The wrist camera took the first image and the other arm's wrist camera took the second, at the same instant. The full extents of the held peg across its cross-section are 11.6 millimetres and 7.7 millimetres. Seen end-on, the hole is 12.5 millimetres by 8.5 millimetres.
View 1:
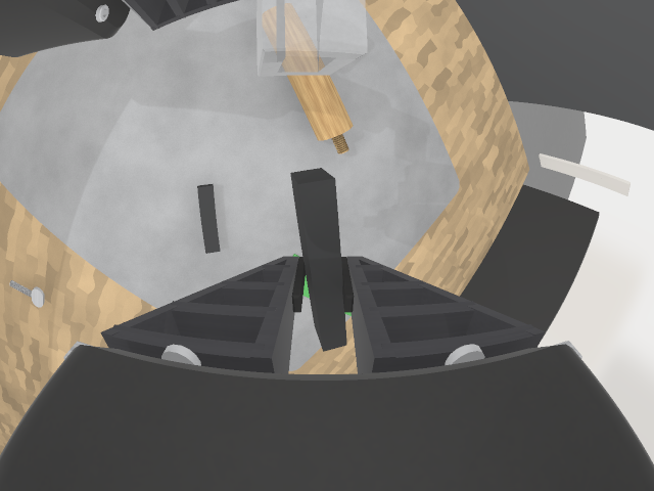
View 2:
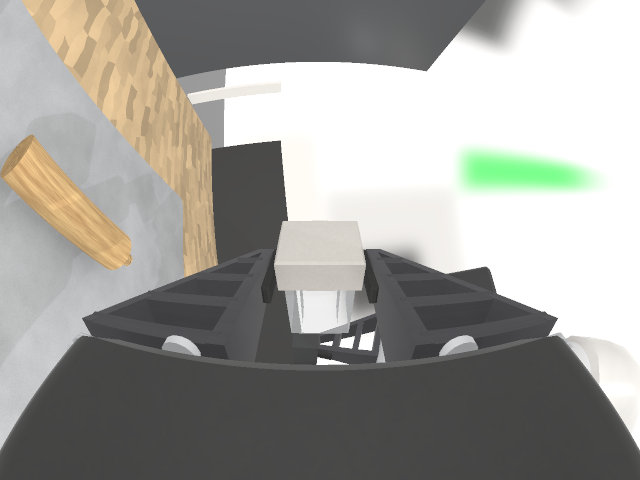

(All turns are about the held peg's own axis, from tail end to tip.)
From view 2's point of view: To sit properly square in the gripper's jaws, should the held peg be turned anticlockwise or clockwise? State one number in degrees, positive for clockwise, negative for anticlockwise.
15
